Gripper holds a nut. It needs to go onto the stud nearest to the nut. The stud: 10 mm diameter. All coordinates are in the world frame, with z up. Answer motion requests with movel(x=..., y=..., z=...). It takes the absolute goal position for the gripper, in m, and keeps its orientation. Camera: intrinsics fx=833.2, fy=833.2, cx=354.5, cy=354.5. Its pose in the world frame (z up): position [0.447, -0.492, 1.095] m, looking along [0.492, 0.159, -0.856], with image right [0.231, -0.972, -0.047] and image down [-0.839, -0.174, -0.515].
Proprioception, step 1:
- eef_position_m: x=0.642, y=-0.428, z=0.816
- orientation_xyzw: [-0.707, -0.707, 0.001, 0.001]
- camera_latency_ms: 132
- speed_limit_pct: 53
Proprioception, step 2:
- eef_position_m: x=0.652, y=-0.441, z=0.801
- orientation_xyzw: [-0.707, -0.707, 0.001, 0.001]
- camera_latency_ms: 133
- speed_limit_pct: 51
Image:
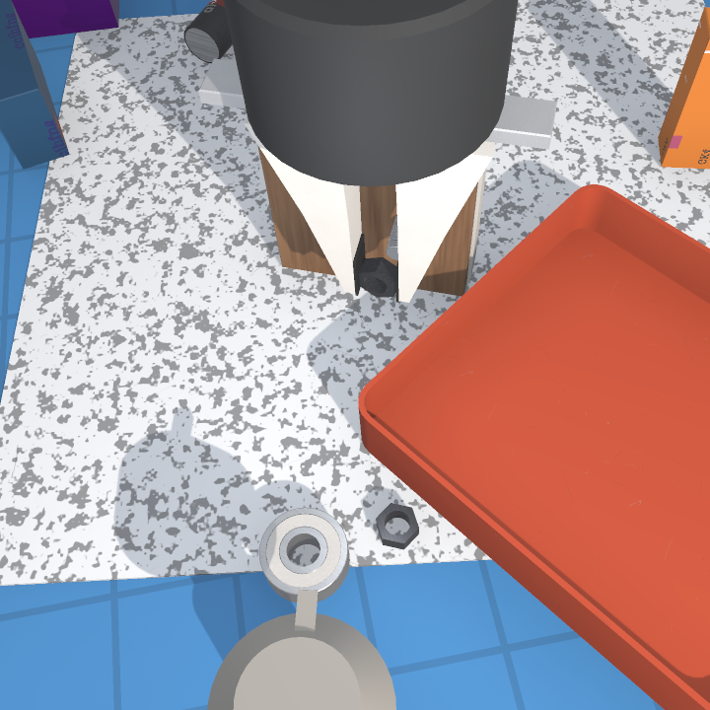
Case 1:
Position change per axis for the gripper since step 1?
x=0.010, y=-0.013, z=-0.015

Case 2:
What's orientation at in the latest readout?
[-0.707, -0.707, 0.001, 0.001]

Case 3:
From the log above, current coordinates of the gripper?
x=0.652, y=-0.441, z=0.801
